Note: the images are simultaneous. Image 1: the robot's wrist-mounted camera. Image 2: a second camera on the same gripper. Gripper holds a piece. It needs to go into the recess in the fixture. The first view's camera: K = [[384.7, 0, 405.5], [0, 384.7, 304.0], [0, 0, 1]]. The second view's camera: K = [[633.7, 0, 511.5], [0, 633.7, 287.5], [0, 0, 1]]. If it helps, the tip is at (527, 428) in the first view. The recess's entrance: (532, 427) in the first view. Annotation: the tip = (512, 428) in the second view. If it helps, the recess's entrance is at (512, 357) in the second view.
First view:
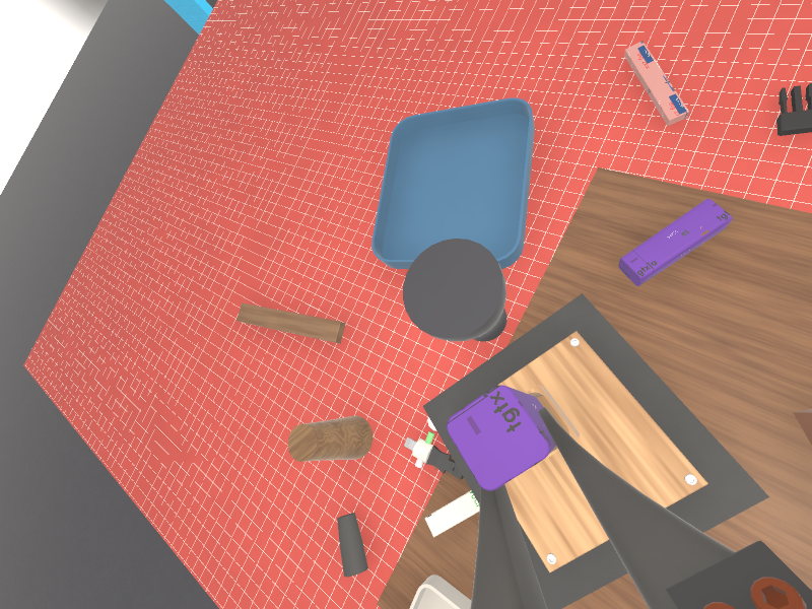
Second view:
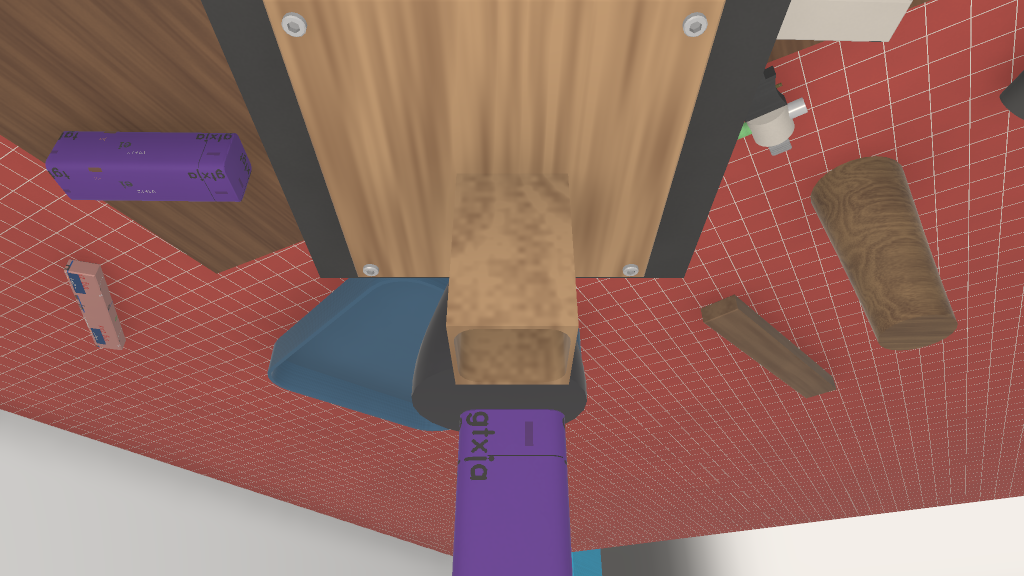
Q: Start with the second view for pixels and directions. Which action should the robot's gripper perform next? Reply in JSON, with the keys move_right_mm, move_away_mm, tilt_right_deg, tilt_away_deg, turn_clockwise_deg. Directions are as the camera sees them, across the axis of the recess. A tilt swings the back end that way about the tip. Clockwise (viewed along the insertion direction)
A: {"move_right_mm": 0.0, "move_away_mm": 0.0, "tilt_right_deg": 0, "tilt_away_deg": 0, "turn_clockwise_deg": 0}
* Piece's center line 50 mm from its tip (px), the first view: (509, 432)
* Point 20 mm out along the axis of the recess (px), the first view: (527, 428)
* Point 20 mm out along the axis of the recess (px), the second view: (512, 433)
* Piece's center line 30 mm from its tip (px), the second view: (512, 566)
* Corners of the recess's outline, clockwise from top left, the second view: (451, 328), (572, 328), (564, 382), (460, 382)
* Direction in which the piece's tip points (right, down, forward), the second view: [0.00, -0.82, 0.57]
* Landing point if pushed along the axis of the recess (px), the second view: (512, 357)
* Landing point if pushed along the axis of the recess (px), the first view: (532, 427)
